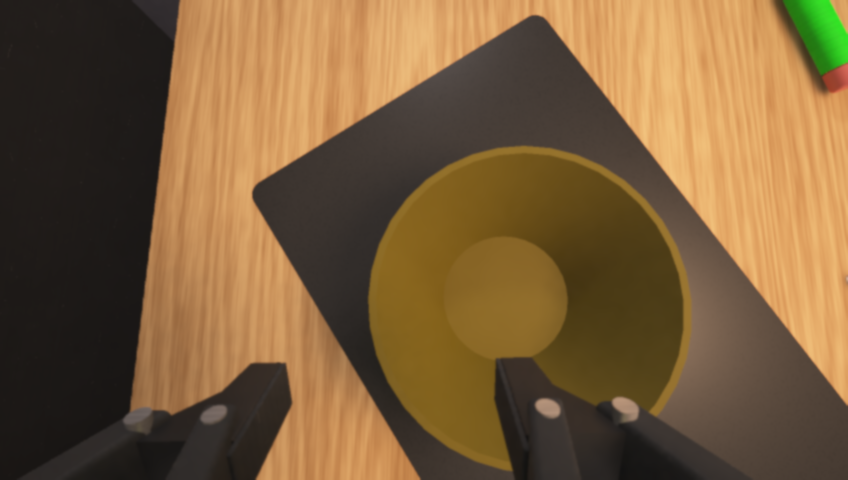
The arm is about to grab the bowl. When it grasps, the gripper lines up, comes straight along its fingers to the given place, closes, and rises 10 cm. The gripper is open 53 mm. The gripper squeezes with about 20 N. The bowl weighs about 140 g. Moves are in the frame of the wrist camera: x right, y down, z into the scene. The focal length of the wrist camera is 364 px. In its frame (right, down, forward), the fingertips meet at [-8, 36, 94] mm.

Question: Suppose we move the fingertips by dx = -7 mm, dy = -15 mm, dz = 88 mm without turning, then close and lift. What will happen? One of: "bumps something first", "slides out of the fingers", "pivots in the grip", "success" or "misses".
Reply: pivots in the grip

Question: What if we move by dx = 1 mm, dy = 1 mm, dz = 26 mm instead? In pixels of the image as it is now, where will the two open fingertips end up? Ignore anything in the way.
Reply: [322, 354] and [483, 350]

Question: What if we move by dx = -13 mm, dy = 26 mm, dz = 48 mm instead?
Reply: [302, 400] and [437, 398]

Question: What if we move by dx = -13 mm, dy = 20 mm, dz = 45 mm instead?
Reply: [298, 389] and [436, 387]

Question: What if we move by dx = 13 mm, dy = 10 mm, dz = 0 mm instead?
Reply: [339, 422] and [544, 418]

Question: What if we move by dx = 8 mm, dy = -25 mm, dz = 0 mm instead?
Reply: [319, 285] and [524, 280]

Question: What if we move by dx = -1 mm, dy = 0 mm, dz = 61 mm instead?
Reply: [340, 326] and [465, 324]

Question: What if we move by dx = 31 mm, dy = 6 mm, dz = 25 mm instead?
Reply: [413, 371] and [576, 367]
